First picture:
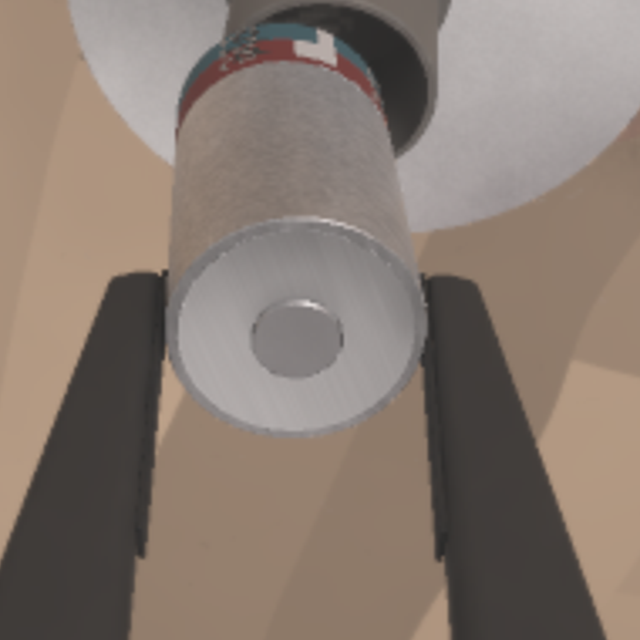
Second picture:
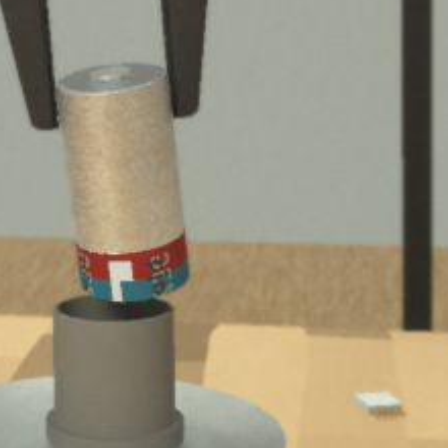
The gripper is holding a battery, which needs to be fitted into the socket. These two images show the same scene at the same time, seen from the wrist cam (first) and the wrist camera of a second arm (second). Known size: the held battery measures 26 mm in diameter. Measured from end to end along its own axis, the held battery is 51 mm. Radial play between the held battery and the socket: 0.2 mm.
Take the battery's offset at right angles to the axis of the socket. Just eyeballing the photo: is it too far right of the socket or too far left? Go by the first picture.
It's too far left.

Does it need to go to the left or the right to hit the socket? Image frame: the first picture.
right

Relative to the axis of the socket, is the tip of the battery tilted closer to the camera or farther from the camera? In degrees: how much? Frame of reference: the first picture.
11° farther

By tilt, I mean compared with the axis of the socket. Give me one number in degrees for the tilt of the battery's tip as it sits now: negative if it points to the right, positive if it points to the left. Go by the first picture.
+6°

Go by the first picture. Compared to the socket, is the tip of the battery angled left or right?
Left.
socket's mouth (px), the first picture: (325, 91)
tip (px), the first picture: (279, 118)
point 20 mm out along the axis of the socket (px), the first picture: (315, 186)
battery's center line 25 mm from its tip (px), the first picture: (287, 213)
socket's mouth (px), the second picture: (113, 307)
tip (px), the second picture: (135, 279)
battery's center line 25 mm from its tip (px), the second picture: (123, 180)
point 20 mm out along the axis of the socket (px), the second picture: (111, 223)
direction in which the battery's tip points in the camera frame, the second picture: [0.13, 0.96, 0.24]
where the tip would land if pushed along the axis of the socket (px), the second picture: (135, 306)
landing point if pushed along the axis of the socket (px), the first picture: (284, 88)

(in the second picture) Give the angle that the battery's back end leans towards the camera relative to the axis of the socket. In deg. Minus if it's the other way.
11

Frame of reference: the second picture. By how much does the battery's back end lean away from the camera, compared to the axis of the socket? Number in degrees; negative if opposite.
-11
